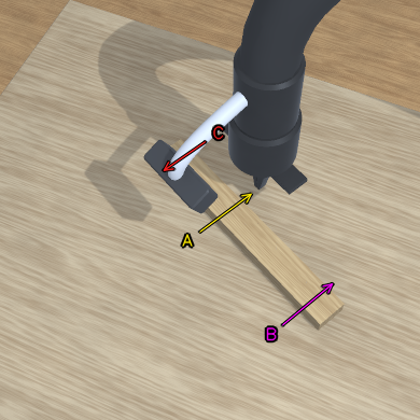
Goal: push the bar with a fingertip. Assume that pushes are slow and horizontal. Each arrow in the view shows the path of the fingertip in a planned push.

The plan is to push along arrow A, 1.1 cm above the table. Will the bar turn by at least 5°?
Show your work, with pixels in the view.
The push goes from (199, 231) to (251, 194).
In the view, it goes mostly right.
The center of mass is at (245, 228).
The push's line passes above the center of mass.
Pushing right, above the center of mass, turns it clockwise.
Answer: Yes.
